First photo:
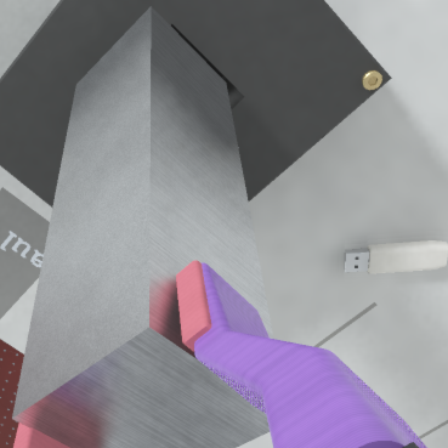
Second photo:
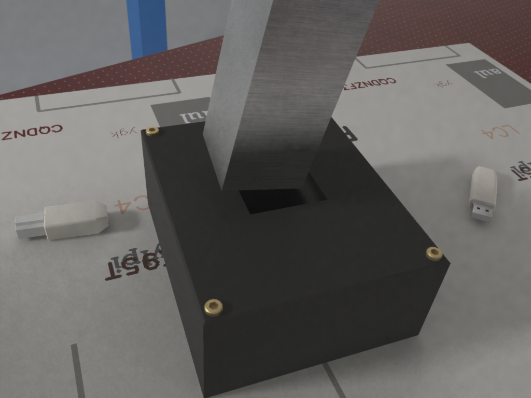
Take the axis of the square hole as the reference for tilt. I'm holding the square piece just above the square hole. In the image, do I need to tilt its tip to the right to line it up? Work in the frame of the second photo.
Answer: Yes

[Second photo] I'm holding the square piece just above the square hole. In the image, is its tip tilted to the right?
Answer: No

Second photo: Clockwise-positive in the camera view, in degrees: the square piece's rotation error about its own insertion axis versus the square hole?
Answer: 2°

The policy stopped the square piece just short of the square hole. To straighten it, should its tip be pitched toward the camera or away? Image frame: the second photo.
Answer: Its tip should be pitched toward the camera.

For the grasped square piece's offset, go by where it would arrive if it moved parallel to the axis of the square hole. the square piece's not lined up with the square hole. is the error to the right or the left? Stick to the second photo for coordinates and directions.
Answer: to the left

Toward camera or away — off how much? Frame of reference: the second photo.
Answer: 3.5 mm toward the camera.

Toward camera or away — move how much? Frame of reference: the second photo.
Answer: 3.5 mm away from the camera.

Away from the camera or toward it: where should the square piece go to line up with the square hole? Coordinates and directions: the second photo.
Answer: Away from it
